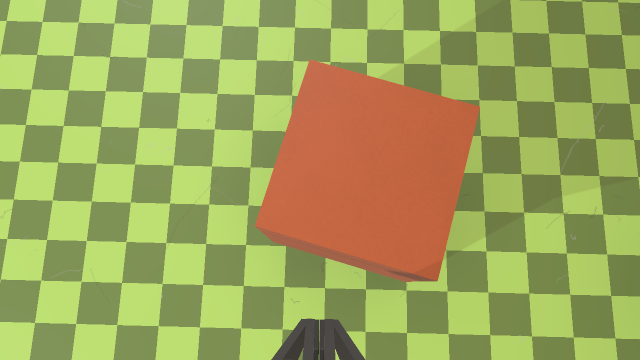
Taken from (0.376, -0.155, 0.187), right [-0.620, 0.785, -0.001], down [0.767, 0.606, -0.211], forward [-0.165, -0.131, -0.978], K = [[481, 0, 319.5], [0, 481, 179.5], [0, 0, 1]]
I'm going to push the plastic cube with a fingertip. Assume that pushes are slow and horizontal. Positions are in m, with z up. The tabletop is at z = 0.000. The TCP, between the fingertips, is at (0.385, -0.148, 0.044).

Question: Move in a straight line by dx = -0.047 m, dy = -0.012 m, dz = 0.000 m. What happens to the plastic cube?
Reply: It slides, and turns counterclockwise by about 20° (seen from above).

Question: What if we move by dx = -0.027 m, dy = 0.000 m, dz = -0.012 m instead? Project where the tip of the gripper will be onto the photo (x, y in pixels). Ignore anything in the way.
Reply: (370, 254)

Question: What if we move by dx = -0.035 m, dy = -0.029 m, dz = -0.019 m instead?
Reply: (316, 184)

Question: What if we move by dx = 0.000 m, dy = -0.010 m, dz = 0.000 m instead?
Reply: (293, 305)

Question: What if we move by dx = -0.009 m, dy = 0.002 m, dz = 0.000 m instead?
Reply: (345, 305)

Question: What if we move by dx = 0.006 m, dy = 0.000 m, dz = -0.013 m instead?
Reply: (307, 338)

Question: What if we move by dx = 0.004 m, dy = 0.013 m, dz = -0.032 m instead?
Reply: (342, 351)
